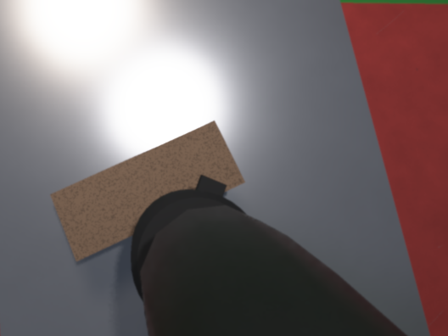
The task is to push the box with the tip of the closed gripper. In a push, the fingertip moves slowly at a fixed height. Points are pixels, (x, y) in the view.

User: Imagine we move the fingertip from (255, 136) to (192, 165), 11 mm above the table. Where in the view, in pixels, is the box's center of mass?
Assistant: (146, 187)

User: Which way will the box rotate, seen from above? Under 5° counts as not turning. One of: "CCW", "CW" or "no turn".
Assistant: no turn
